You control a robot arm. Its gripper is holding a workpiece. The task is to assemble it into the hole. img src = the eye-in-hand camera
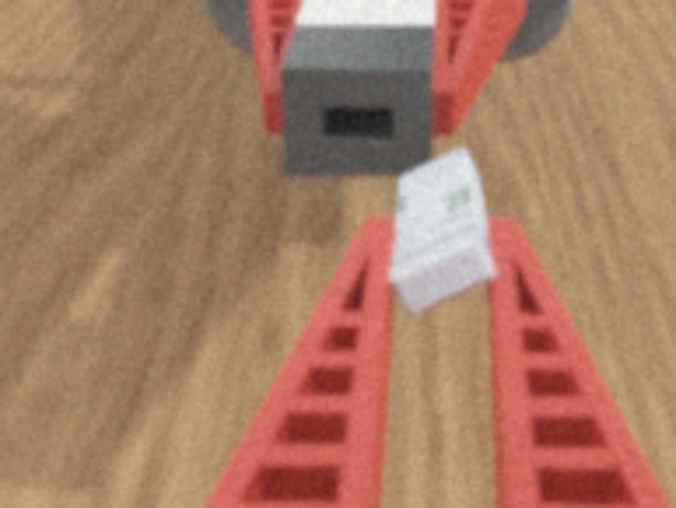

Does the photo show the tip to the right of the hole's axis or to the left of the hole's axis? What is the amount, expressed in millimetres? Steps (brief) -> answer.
Tip at x=439, y=175, hole at x=357, y=124
Gap along the axis ≈ 11.1 mm
Pushed straight in, it lands at x=439, y=148
Its miss has a component of 83.8 px right
Scale that way ≈ 6.28 px/mm
Offset = 83.8 / 6.28 = 13.3 mm
Answer: 13.3 mm right
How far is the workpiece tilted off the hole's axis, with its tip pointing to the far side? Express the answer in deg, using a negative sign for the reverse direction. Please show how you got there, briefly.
Tip at x=439, y=175
50 mm back along its center line: x=441, y=261
If it were straight, that would be at x=437, y=345
The difference has a component of 79.1 px to the near side
At about 7.59 px/mm, that's 79.1 / 7.59 = 10.4 mm
Its tail end leans asin(10.4 / 50) = 12° that way, so its tip points to the far side
Answer: +12
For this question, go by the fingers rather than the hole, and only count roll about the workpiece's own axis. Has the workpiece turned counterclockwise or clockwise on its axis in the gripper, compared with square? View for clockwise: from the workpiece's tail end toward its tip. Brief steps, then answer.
Across its tip, its midline runs from x=410, y=189 to x=468, y=162
Square in the fingers, that would run from x=407, y=175 to x=471, y=176
So it's rolled about 26° counterclockwise
Answer: counterclockwise
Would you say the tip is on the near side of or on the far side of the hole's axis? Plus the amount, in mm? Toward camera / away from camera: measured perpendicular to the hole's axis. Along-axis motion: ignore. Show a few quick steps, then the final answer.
Tip at x=439, y=175, hole at x=357, y=124
Gap along the axis ≈ 11.1 mm
Pushed straight in, it lands at x=439, y=148
Its miss has a component of 17.0 px to the far side
Scale that way ≈ 5.84 px/mm
Offset = 17.0 / 5.84 = 2.9 mm
Answer: 2.9 mm to the far side
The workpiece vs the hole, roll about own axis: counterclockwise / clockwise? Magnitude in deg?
26° counterclockwise
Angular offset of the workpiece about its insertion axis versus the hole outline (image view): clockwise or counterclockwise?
counterclockwise
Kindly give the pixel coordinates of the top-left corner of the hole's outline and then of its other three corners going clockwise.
x=322, y=107, x=392, y=108, x=392, y=139, x=323, y=139
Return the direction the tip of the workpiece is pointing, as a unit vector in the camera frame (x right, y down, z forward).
[-0.01, -0.20, 0.98]
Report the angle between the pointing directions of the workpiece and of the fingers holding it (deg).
16
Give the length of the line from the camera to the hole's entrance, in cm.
20.8 cm
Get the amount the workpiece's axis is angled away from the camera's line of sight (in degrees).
11
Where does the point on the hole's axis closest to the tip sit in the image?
x=353, y=150
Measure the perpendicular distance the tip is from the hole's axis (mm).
13.7
